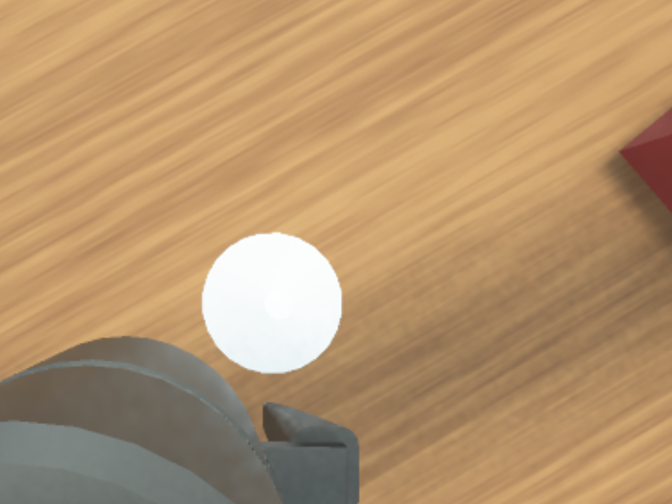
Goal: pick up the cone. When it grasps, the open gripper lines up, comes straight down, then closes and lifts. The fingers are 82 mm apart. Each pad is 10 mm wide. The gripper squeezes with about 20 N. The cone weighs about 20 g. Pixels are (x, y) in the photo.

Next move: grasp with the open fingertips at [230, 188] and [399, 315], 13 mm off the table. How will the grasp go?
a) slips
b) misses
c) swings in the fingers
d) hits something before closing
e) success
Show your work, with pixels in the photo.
Way in: clear.
Between the pads: nothing. They close 5 mm short of it.
Answer: b
